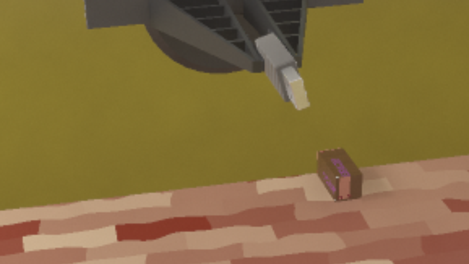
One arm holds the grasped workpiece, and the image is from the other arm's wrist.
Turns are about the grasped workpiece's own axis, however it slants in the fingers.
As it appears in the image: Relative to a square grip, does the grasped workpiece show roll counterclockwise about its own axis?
Yes
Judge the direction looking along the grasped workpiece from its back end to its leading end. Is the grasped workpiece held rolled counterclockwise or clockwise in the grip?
Clockwise
